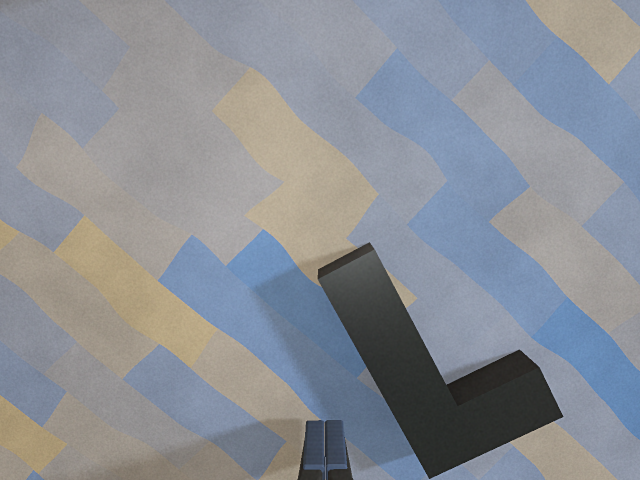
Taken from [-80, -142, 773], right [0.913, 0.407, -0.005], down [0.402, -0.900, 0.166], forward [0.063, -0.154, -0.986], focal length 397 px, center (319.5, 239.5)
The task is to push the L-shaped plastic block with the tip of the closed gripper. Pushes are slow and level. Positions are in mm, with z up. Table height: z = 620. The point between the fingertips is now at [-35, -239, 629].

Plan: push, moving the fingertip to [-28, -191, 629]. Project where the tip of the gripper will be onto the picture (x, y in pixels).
[393, 348]

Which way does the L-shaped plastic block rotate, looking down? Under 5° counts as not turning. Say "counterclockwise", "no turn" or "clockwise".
clockwise

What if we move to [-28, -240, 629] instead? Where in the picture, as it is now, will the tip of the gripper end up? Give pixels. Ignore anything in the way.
[341, 452]

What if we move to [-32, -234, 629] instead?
[338, 435]

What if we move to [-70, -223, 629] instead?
[261, 376]
